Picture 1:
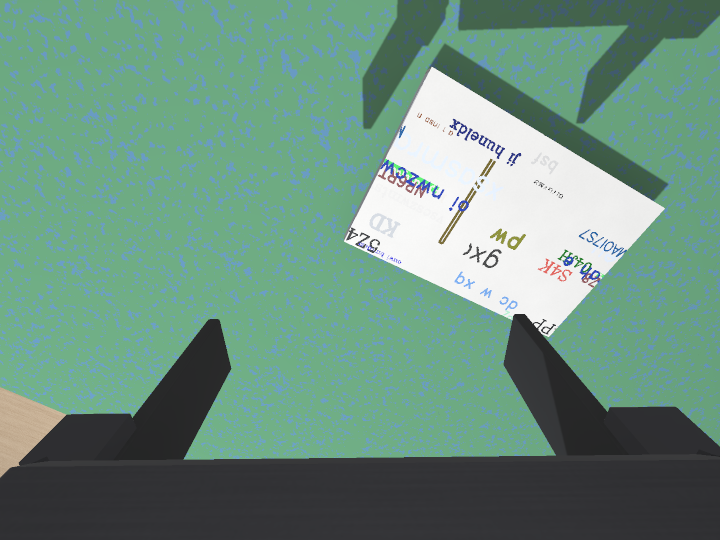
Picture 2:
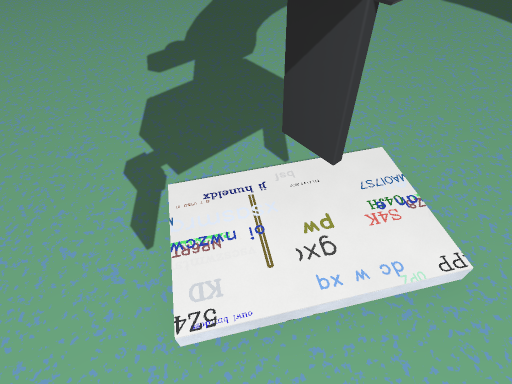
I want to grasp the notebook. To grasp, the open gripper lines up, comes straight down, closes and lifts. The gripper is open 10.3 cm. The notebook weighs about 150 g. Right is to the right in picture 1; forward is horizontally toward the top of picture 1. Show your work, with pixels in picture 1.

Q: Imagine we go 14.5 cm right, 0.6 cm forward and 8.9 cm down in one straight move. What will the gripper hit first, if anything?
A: Path of the gripper's tip: [366, 341] to [603, 243]
Height above the table: 9.4 cm to 0.5 cm
After 15.5 cm, a finger hits the notebook at [493, 267].
Answer: The notebook
